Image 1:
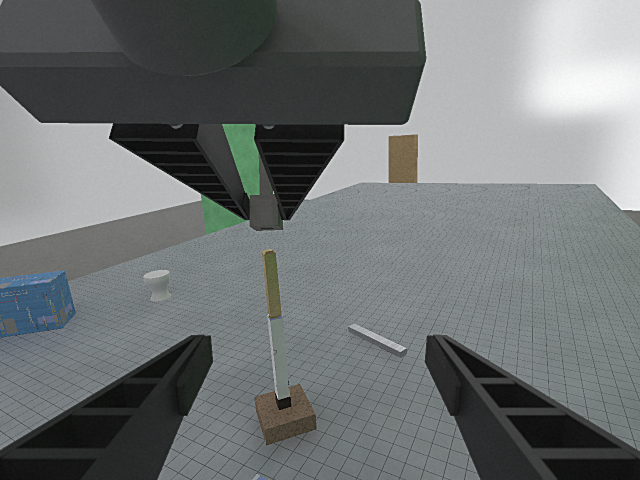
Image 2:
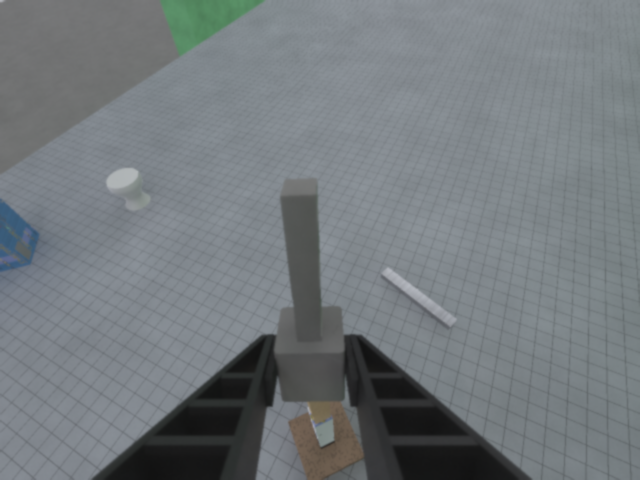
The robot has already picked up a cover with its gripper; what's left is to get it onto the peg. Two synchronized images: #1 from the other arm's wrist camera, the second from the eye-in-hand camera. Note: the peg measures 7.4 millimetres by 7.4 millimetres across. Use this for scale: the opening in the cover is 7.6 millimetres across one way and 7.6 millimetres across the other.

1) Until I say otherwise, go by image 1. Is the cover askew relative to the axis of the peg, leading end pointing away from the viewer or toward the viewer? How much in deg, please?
toward, 22°

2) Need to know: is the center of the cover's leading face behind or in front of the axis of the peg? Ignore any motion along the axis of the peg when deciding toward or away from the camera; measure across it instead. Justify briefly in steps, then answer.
Image 1: leading end at [267, 228], peg at [268, 250]
Image 2: leading end at [313, 375], peg at [313, 383]
Let g be the gap along the axis, d the offset away from image 1's camera, and s the offset to the right in image 1
s ≈ 0.4 mm
In image 1 it looks 13.3 mm out along the axis: 0.96 g + 0.28 d = 13.3
In image 2 it looks 2.0 mm out along the axis: 0.28 g + 0.96 d - 0.01 s = 2.0
Solving: g = 14.5 mm, d = -2.1 mm
So: in front

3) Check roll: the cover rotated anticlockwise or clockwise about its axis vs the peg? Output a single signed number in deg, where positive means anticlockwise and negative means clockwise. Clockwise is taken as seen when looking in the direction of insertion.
-23

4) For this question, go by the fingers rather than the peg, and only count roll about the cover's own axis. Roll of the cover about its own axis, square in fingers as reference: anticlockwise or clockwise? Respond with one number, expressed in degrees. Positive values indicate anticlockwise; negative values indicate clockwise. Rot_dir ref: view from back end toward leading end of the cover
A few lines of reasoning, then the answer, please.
Across its leading end, its midline runs from [252, 229] to [281, 227]
Square in the fingers, that would run from [252, 228] to [281, 227]
So it's rolled about 2° clockwise
So: -2

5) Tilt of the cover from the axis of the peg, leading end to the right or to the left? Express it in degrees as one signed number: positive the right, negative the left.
-5

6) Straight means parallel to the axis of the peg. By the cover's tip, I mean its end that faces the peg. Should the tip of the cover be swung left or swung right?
It should be swung right.
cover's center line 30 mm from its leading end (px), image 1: [266, 180]
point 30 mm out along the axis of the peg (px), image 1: [263, 202]
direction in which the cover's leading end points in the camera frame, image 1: [0.03, 0.99, -0.12]
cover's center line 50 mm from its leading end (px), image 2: [302, 222]
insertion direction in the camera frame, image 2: [0.06, 0.61, 0.79]
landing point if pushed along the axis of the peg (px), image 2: [316, 389]
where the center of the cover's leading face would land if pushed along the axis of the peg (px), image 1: [269, 251]
